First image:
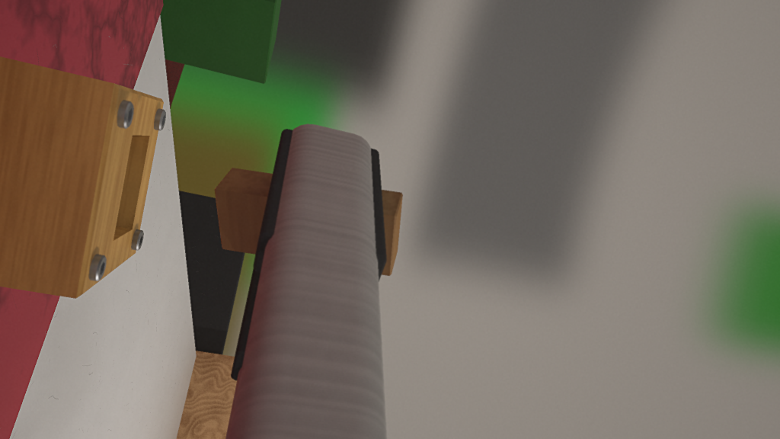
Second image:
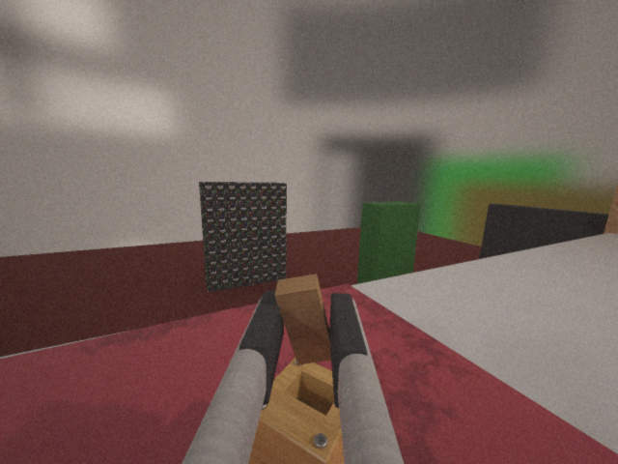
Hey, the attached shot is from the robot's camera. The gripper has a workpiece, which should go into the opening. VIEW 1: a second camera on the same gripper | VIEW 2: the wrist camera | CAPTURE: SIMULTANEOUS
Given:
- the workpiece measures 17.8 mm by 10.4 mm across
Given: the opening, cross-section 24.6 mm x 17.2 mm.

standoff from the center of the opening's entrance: 22.5 mm
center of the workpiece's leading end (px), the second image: [315, 353]
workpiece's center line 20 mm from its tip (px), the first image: [303, 220]
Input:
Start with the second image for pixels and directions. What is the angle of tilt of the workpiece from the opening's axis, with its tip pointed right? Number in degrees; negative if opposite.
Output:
12.5
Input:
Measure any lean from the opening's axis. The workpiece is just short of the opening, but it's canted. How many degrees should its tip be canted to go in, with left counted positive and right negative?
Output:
+12.5°
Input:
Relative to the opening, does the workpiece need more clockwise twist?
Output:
Yes.
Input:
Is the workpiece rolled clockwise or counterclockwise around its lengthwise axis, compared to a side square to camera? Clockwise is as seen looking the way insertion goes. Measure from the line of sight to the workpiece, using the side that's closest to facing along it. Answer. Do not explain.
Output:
clockwise
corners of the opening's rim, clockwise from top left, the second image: [301, 370], [341, 390], [326, 415], [283, 392]
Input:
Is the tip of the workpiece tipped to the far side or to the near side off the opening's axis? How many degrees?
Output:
13.1 degrees to the far side
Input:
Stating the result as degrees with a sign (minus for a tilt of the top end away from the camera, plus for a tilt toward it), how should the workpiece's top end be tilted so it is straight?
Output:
-13.1°
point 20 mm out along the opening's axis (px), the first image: [216, 202]
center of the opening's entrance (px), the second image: [312, 391]
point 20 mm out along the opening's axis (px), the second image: [313, 357]
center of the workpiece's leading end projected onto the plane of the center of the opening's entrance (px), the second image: [314, 391]
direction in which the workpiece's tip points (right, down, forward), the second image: [0.21, 0.89, 0.41]
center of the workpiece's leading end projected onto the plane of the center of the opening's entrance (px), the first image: [132, 189]
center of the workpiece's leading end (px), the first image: [226, 208]
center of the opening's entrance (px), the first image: [132, 185]
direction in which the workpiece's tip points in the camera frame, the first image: [-0.98, -0.15, 0.10]
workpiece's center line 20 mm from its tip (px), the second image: [307, 324]
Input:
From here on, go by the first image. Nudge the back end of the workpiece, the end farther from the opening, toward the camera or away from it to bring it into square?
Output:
Away from it
